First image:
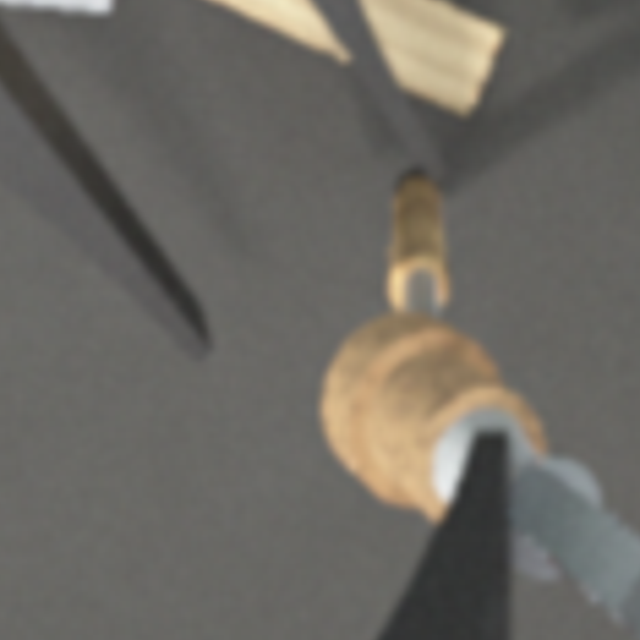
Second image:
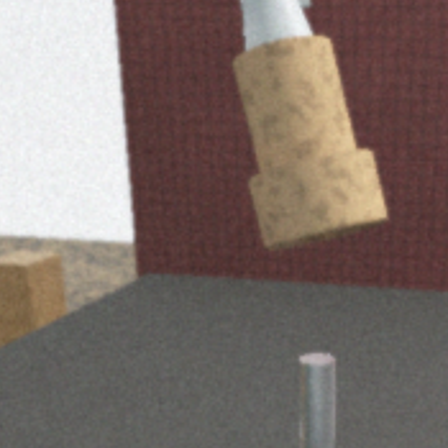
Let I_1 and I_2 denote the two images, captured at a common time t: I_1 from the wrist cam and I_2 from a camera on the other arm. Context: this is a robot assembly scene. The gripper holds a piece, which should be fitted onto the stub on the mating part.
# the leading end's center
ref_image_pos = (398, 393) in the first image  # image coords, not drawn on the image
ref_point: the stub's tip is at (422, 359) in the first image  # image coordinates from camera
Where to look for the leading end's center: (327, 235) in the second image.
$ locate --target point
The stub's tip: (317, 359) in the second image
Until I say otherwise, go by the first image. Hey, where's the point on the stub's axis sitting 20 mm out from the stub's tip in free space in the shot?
(423, 408)
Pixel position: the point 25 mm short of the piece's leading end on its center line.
(488, 466)
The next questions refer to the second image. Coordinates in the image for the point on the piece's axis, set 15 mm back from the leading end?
(298, 120)
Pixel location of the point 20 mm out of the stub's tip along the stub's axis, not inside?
(316, 216)
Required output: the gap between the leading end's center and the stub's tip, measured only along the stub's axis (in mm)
18
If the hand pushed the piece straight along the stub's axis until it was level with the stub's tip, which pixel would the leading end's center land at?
(327, 364)
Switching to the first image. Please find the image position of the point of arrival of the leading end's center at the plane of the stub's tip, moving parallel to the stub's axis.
(399, 351)
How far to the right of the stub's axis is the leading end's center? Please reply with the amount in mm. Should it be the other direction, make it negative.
-3
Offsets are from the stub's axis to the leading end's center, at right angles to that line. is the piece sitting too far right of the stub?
no
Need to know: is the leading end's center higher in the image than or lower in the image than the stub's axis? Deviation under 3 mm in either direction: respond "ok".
ok
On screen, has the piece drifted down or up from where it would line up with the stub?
Up
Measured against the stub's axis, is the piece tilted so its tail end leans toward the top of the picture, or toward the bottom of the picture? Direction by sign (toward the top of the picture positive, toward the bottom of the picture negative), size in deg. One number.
-1
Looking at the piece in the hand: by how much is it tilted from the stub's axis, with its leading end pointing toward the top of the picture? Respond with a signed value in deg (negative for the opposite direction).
1
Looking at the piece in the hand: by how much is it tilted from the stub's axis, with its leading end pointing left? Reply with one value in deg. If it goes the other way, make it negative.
19
